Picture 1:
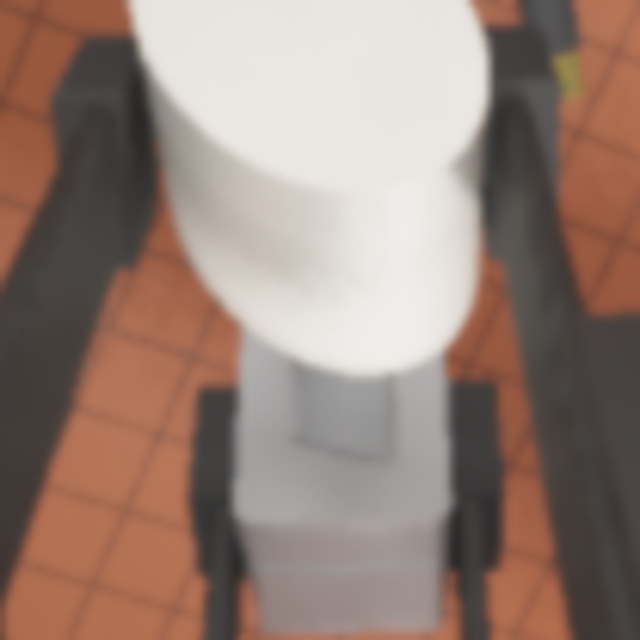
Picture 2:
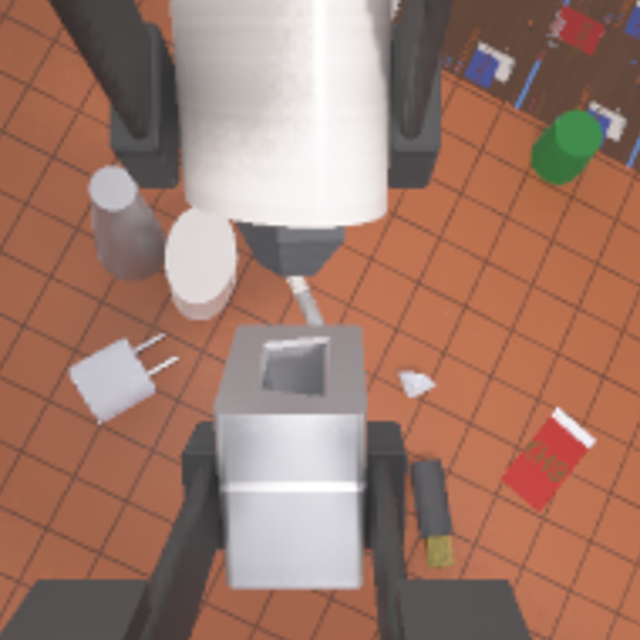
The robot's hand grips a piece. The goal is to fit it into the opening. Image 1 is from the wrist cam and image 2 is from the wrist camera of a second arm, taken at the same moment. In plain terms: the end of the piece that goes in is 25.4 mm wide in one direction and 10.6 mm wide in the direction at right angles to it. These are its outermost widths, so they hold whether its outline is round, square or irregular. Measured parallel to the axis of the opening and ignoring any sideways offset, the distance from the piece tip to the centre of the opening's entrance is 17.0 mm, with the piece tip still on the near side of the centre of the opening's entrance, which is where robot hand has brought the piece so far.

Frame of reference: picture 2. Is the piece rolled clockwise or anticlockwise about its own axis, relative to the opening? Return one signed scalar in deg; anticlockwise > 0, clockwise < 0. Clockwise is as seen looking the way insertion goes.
28.5

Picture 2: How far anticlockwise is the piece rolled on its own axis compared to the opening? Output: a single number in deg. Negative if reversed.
28.5

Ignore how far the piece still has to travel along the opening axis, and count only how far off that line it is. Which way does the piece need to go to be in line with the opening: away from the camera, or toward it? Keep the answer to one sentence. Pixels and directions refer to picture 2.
It needs to go toward the camera.

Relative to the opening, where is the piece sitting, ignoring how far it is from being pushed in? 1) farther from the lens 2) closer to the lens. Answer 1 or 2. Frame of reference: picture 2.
1

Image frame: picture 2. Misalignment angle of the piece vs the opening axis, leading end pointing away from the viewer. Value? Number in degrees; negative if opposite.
-2.0

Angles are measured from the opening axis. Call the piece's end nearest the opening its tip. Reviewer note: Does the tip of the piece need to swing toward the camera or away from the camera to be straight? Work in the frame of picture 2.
The tip needs to swing 2.0° away from the camera.

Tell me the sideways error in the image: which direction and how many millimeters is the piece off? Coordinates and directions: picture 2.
Left, 1.5 mm

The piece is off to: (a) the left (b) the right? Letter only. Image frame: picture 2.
a
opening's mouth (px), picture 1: (342, 361)
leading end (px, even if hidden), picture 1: (323, 265)
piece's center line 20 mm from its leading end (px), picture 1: (315, 160)
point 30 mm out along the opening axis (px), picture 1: (332, 226)
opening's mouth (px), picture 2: (295, 364)
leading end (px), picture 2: (284, 268)
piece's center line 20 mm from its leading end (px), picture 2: (281, 150)
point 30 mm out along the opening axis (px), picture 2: (290, 198)
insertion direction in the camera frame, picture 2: [0.00, 0.88, 0.47]
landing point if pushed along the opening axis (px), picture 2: (287, 357)
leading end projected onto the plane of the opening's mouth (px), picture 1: (329, 338)

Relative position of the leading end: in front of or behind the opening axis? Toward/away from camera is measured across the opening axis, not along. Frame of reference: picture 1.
behind

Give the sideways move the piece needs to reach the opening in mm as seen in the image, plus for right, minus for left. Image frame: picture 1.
+1.4 mm
